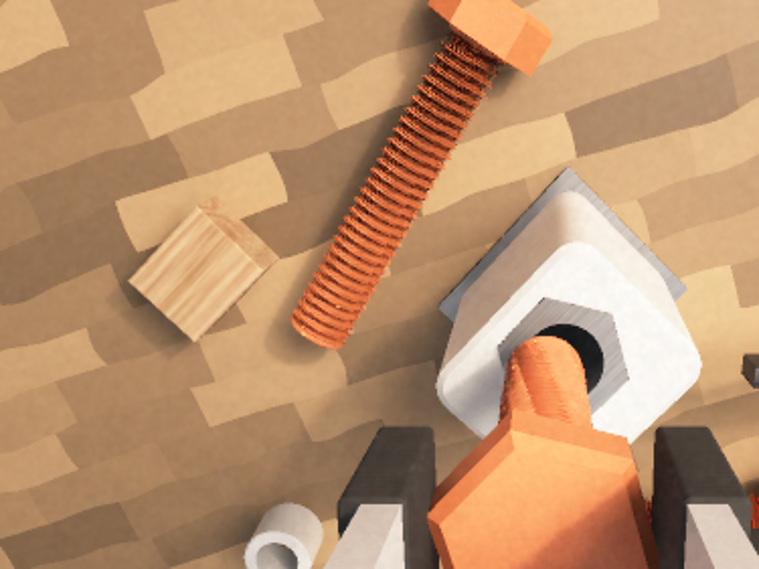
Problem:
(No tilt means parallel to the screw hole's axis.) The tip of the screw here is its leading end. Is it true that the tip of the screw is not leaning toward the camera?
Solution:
Yes

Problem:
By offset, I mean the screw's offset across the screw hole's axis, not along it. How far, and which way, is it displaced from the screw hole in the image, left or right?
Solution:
4.8 mm left

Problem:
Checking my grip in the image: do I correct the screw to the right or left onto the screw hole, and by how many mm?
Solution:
Right, 4.8 mm

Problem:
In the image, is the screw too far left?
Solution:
Yes
